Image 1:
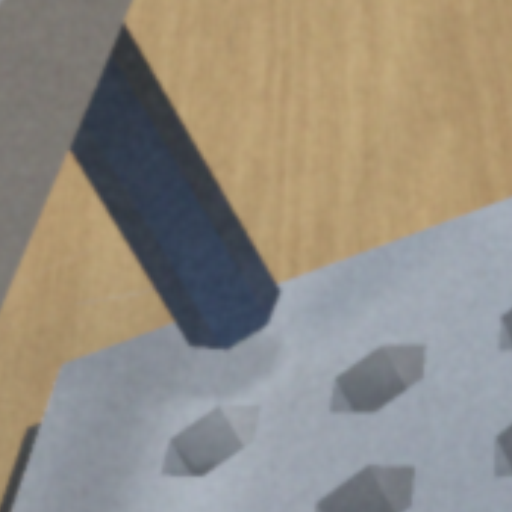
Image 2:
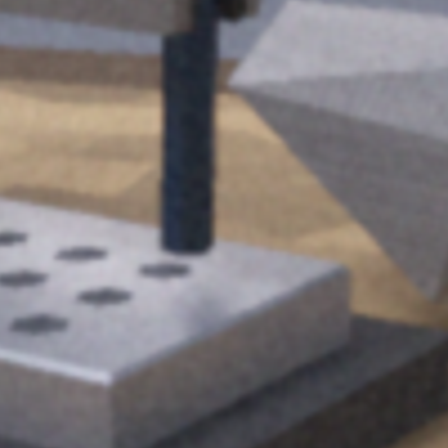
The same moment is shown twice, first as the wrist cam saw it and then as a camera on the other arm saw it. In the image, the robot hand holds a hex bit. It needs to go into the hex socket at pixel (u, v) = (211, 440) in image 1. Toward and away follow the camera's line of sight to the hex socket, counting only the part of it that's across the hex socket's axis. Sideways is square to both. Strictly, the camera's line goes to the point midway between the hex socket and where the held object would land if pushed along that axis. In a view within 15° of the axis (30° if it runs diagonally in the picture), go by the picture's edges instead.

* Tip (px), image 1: [238, 323]
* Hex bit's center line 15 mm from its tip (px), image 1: [142, 162]
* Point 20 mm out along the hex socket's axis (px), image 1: [79, 223]
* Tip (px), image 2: [187, 251]
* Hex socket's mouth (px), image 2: [164, 270]
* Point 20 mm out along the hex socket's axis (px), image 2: [163, 125]
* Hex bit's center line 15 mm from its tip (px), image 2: [188, 139]
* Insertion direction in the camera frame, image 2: [-0.04, 0.89, 0.45]
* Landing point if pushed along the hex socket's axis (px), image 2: [187, 285]
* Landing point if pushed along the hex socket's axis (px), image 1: [266, 371]
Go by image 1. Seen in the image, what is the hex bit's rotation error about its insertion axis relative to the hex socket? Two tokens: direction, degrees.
clockwise 7
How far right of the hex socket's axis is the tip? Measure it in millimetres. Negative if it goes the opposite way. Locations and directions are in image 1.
5.8
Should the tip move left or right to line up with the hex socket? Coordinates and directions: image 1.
Left
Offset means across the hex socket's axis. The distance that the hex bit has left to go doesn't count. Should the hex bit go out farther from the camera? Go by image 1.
No
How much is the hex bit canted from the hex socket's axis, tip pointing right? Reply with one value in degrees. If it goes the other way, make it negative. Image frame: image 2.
-1
